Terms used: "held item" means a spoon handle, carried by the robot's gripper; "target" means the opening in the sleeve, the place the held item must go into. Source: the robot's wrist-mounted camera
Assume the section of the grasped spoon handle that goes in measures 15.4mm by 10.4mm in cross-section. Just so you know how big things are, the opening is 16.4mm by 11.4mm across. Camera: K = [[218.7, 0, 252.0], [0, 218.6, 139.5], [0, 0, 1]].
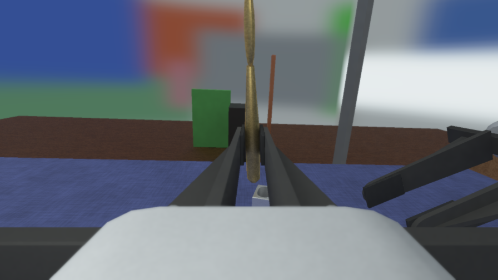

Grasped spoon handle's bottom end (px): (253, 179)
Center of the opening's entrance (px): (265, 191)
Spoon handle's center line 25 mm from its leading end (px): (252, 153)
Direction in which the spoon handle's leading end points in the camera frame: [0.02, 0.89, 0.45]
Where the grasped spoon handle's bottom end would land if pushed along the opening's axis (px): (253, 183)
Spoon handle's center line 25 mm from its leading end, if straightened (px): (254, 150)
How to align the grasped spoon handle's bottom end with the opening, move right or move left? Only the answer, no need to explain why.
Right
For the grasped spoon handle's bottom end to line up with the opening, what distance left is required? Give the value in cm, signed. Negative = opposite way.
-1.0
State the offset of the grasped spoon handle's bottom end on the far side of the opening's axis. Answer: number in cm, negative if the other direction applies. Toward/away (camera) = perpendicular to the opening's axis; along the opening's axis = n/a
1.2
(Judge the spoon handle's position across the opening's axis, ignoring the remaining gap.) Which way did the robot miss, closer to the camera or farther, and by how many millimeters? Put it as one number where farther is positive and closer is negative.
+12 mm
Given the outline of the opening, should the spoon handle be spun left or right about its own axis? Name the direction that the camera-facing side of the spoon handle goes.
Left
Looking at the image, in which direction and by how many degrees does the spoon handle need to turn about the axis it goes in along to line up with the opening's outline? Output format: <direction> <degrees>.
clockwise 20
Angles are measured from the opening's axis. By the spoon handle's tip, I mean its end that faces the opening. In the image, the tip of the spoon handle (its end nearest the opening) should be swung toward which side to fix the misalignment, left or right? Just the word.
left
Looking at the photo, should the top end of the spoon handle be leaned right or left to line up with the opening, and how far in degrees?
Right, 3°
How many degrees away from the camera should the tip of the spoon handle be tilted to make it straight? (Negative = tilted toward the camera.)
-10°
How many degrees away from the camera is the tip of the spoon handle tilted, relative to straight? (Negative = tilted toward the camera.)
10°
